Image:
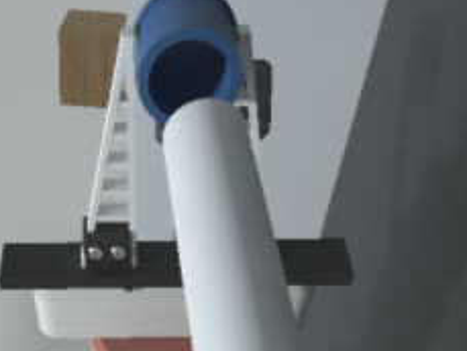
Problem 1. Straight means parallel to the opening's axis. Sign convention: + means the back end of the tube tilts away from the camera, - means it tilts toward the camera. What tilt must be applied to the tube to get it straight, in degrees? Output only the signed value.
-9

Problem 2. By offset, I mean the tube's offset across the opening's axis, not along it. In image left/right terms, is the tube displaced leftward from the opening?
No

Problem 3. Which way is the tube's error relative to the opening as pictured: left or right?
Right

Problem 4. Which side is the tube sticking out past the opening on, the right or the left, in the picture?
right

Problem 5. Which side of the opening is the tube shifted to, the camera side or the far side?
The far side, 1.2 mm.

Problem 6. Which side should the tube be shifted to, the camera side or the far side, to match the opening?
The camera side, 1.2 mm.

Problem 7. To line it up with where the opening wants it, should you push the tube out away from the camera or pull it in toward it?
Pull in

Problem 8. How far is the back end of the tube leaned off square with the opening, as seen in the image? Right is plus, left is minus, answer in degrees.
2°

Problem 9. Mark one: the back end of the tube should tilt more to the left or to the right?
left

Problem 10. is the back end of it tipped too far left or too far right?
right
